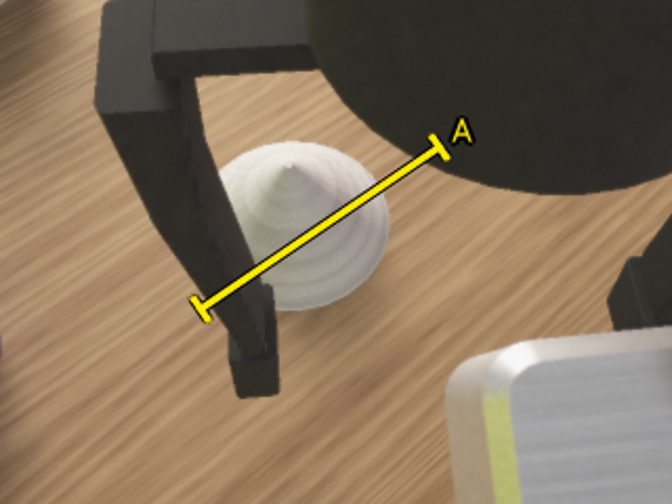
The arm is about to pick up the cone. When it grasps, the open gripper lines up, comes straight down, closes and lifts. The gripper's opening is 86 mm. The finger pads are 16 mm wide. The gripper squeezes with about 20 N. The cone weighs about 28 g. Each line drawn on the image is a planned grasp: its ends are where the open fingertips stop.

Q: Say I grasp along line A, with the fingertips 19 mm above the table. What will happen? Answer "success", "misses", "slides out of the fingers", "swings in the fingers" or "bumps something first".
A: slides out of the fingers
